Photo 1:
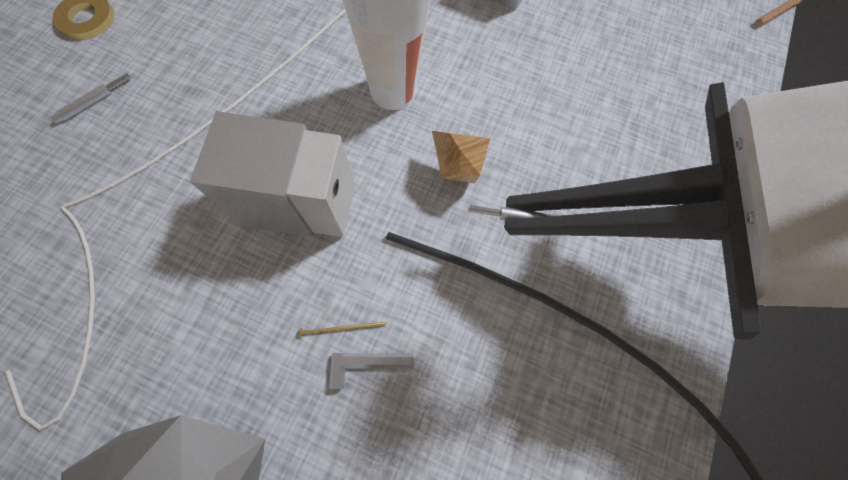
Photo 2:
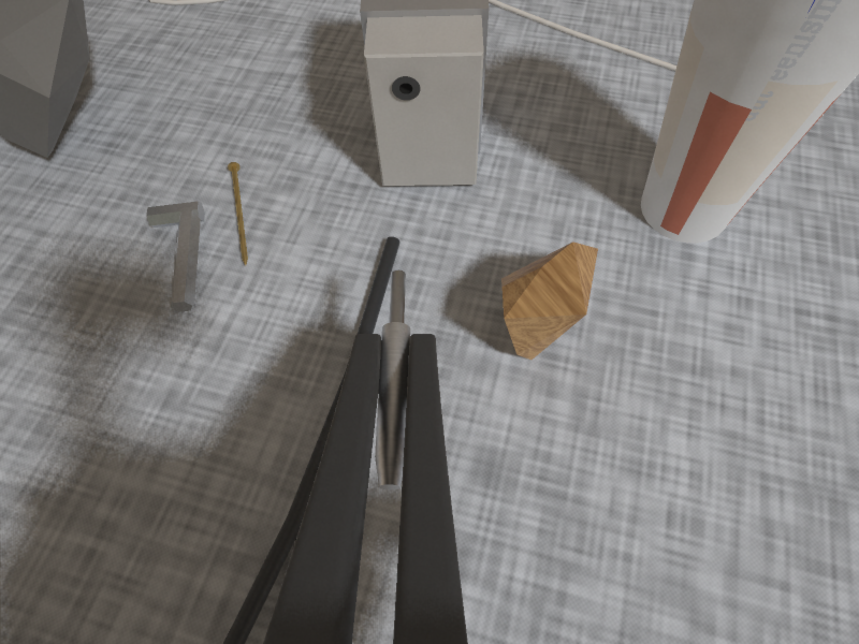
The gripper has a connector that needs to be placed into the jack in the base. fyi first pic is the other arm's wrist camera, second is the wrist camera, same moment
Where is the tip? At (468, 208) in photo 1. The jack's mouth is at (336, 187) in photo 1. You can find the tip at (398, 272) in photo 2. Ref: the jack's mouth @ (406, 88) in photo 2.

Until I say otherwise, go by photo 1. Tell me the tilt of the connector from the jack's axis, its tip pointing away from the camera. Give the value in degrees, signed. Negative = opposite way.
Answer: 0

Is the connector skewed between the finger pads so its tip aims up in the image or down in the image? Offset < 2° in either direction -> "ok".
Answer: ok

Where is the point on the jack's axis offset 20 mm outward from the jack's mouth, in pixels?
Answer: (372, 192)

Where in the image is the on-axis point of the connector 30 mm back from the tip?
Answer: (522, 216)

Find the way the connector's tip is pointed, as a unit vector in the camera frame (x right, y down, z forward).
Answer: [-0.99, -0.15, 0.02]

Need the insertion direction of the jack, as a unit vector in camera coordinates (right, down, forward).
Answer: [-0.99, -0.15, 0.02]

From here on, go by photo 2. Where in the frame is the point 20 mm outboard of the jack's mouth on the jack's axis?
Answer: (404, 130)

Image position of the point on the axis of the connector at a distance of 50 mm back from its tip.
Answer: (391, 447)

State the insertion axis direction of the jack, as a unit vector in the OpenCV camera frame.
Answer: [0.01, -0.87, 0.50]

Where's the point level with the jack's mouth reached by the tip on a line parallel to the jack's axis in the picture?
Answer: (406, 92)

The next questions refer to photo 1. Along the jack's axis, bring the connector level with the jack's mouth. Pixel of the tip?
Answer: (337, 188)
